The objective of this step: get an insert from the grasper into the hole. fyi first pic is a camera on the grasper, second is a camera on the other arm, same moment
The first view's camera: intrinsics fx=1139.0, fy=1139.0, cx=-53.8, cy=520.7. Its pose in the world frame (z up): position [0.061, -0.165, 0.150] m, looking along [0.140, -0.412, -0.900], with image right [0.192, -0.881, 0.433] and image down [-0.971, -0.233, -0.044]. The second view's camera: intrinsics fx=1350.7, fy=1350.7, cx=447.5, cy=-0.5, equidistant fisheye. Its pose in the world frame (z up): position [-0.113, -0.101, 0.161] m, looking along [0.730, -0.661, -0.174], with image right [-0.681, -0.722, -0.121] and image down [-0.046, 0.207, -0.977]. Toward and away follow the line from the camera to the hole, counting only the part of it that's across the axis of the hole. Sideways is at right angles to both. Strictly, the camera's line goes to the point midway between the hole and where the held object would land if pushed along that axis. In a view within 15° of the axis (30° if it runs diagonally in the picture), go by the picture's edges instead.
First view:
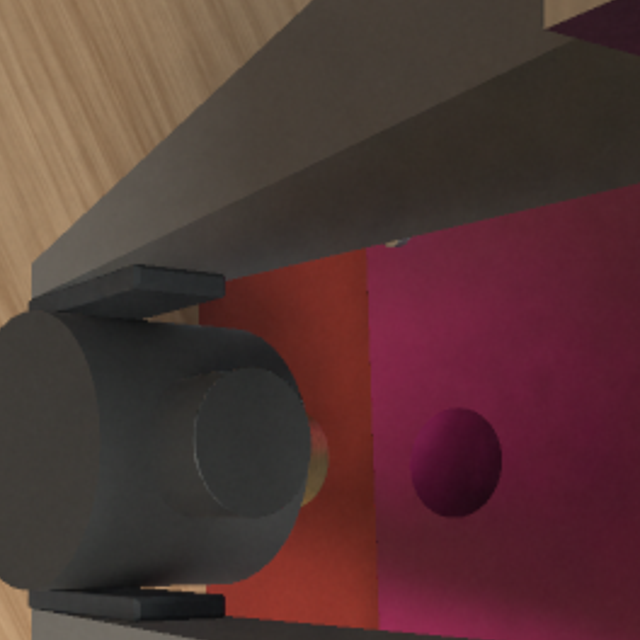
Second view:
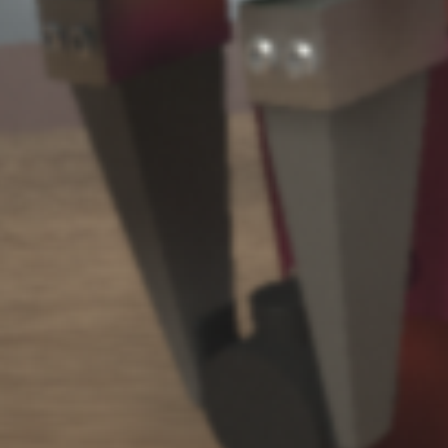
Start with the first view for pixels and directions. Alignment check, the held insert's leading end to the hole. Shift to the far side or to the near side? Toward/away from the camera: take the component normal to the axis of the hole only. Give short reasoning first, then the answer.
The first view: tip at (293, 459), hole at (454, 463)
The second view: tip at (371, 342), hole at (396, 263)
Let g be the gap along the axis, d the offset away from the first view's camera, and s the offset downward in the first view
s ≈ 0.2 mm
In the first view it looks 17.4 mm out along the axis: 0.65 g + 0.76 d = 17.4
In the second view it looks 11.3 mm across the axis (down is positive): 0.79 d + 0.62 s = 11.3
Solving: g = 10.2 mm, d = 14.1 mm
=> Near side
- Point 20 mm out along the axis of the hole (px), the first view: (317, 458)
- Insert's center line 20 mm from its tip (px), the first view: (155, 455)
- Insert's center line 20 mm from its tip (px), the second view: (312, 382)
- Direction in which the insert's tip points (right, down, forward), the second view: [0.54, -0.21, 0.81]
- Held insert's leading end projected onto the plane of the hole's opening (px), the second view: (399, 323)
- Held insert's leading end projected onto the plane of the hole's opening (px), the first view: (357, 461)
